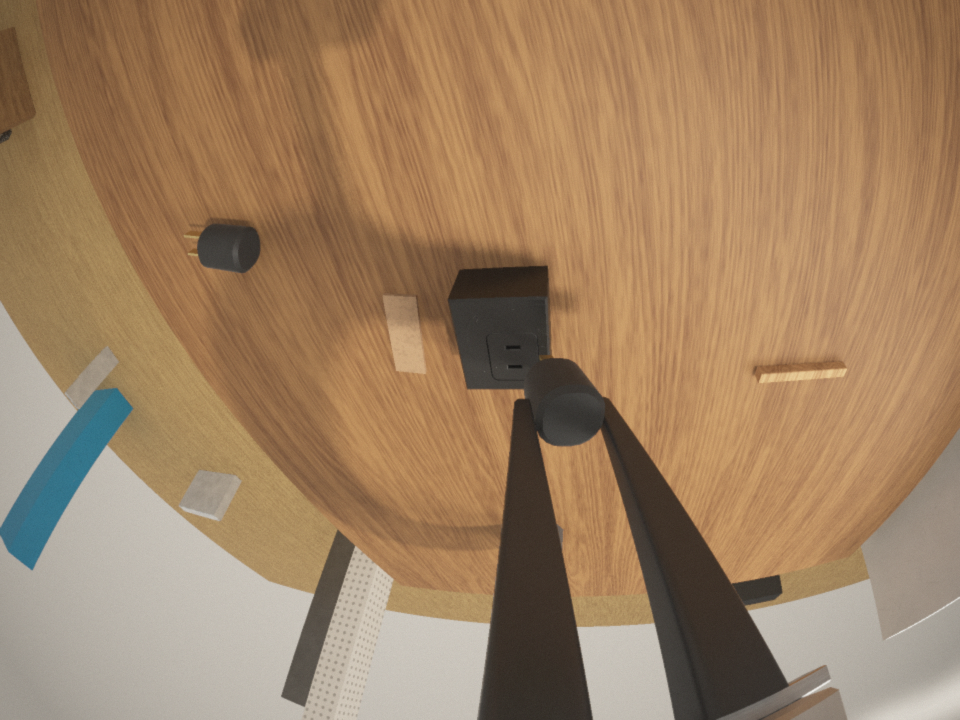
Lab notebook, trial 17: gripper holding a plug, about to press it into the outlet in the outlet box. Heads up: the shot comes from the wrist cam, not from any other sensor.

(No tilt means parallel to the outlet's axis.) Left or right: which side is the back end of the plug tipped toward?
Right
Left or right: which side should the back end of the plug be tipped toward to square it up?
Left
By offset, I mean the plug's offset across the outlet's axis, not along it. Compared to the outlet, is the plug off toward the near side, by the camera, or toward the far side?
Toward the near side, 1 mm.
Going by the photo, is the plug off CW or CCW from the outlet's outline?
It's off 8° CW.
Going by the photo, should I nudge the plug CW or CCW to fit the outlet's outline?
Nudge it 8° CCW.
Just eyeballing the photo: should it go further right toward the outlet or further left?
It should go further left.
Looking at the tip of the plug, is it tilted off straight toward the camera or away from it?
Away
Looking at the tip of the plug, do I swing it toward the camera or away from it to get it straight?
Toward
